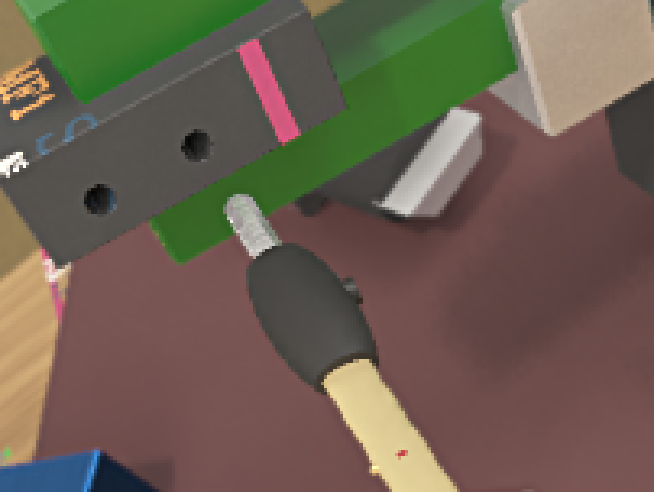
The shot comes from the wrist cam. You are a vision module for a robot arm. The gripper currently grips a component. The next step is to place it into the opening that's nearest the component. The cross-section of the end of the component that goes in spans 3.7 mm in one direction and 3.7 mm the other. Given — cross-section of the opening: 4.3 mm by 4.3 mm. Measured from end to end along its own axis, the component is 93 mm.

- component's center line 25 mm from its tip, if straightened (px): (309, 301)
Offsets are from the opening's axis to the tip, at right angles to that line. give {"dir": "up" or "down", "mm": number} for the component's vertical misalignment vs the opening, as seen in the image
{"dir": "up", "mm": 3}
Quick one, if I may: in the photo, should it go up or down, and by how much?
Down, 3 mm
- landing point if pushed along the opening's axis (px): (182, 131)
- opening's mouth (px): (197, 146)
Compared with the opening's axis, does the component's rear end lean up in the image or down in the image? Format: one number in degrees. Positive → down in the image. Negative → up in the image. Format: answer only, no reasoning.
7
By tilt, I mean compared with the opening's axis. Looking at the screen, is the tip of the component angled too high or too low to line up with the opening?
Too high
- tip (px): (239, 207)
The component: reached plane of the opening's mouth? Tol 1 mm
no
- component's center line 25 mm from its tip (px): (315, 324)
